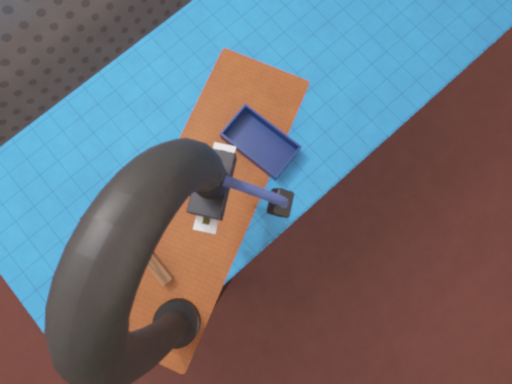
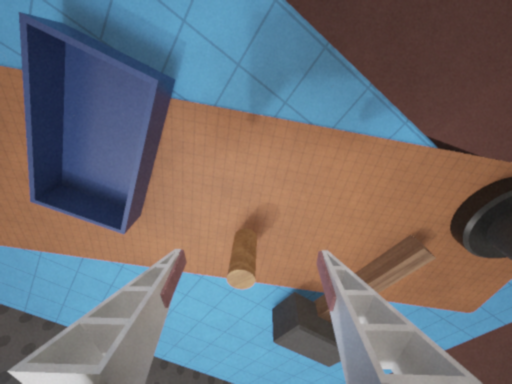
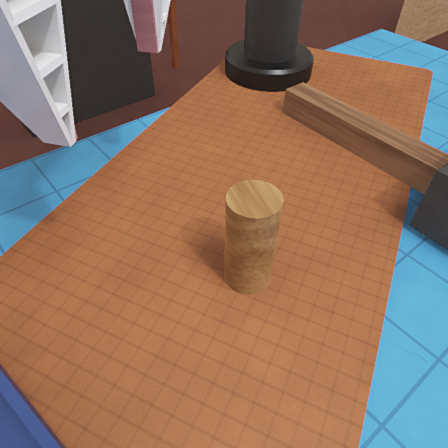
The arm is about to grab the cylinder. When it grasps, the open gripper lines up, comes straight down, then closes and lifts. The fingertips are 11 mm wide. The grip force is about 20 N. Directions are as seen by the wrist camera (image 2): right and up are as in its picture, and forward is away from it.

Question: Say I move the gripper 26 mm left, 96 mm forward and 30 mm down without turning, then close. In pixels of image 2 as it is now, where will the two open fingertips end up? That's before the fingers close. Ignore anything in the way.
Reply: (190, 256) and (266, 257)

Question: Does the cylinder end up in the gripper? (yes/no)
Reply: yes

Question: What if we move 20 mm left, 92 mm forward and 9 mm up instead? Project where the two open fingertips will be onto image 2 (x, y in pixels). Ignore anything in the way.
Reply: (195, 220) and (272, 220)

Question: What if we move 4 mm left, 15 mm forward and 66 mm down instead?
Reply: (187, 344) and (304, 348)

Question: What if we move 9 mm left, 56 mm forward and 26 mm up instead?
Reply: (196, 206) and (287, 206)
